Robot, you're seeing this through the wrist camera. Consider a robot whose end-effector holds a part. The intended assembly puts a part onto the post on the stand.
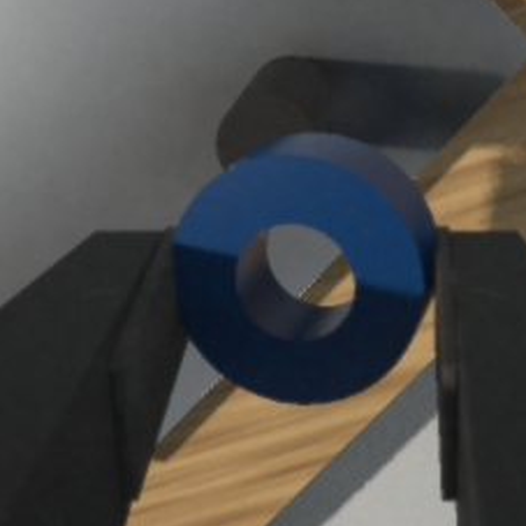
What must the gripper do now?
Swing the part's tail end 10° right, pivoting on its leading end. Move the part 0.54 cm left and 0.75 cm up in the image. Then guide it straight on.
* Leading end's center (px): x=321, y=252
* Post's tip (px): x=266, y=145
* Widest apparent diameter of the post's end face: 101 px
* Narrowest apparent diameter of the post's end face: 97 px
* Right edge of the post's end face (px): x=316, y=145
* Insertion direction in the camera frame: [0.00, -0.31, 0.95]
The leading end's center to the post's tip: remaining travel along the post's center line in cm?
Can't tell exactly when looking along the axis: about 0.00 to 1.10 cm. A look from the side would settle it.
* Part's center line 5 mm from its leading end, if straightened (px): x=317, y=268
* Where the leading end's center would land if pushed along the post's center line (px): x=327, y=226
